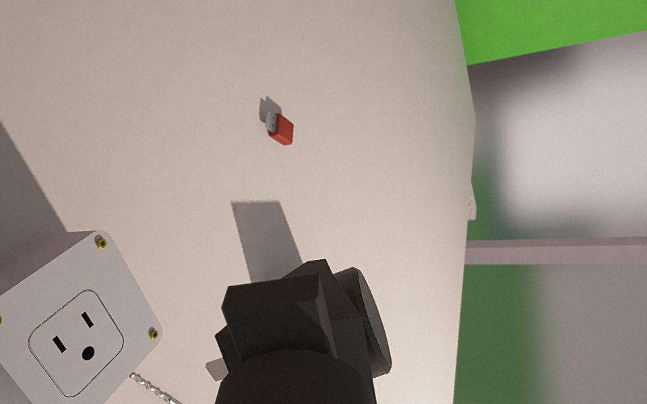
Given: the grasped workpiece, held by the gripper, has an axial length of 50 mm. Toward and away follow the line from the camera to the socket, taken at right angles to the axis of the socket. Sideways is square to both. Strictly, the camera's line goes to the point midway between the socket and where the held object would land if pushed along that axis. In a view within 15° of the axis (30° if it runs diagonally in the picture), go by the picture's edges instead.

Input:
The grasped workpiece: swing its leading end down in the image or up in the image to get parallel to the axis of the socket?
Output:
Up
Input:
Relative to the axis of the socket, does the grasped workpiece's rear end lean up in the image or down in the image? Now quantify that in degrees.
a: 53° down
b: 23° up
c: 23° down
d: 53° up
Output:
b
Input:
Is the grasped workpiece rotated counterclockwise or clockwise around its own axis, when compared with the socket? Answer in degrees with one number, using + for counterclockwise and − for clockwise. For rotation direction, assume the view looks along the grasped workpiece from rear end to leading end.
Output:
0
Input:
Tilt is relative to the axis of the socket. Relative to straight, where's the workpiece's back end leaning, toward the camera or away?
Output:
It's leaning away from the camera.
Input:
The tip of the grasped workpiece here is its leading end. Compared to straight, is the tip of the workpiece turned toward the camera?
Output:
Yes
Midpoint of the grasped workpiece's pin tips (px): (222, 368)
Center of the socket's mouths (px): (80, 341)
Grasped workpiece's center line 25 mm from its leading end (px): (296, 343)
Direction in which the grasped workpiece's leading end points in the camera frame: [-0.93, 0.36, 0.12]
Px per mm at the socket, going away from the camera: 2.4
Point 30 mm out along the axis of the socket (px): (136, 348)
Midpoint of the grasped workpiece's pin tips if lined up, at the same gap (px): (223, 358)
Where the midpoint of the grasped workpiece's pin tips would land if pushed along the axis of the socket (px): (78, 350)
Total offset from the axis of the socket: 3.0 mm
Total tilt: 25°
